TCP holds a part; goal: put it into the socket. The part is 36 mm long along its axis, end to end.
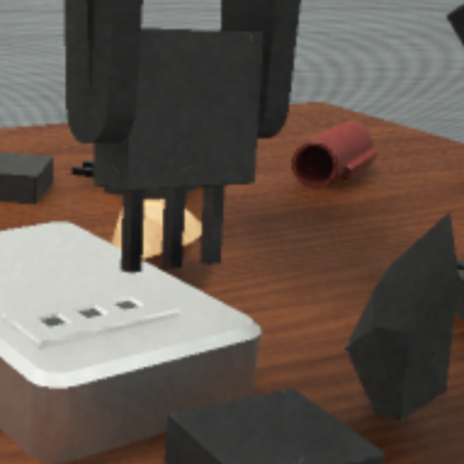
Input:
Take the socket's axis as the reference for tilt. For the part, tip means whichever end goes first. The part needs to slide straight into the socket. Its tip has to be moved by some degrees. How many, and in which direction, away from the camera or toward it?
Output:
10 degrees, away from the camera.

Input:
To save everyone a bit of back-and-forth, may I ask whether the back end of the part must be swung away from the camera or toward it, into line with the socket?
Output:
Toward

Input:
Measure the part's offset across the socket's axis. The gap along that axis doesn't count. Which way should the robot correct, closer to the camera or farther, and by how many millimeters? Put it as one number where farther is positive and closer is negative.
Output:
+17 mm

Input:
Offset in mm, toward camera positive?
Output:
17 mm

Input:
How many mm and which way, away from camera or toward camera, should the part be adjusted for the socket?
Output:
17 mm away from the camera.

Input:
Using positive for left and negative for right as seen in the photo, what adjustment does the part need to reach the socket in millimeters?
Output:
+13 mm

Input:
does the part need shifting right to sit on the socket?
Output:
no
